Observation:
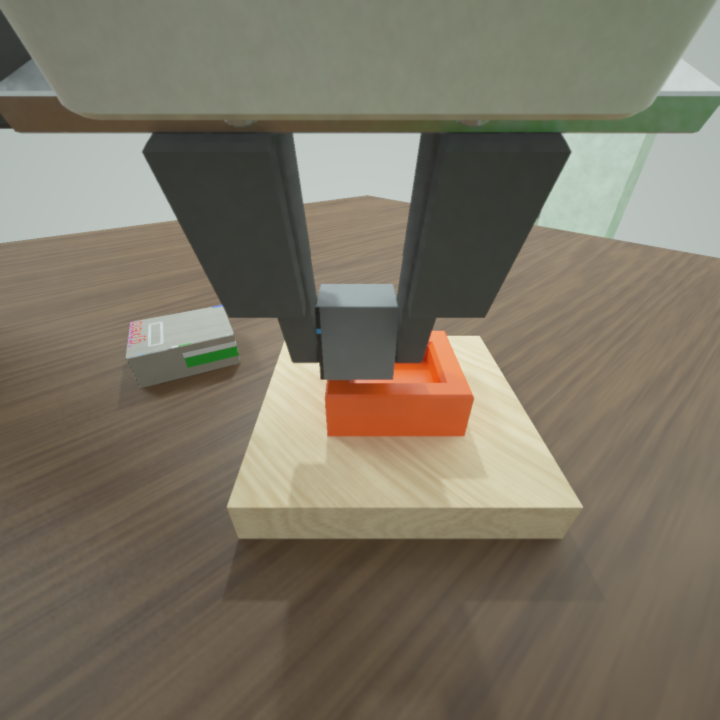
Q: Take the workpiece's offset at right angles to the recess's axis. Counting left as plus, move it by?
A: -15 mm

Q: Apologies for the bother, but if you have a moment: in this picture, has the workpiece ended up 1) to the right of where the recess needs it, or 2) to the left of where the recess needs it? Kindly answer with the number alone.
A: 2

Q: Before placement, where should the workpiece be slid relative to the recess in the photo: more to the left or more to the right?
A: It should be slid more to the right.

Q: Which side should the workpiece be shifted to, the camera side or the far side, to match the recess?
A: The far side, 10 mm.
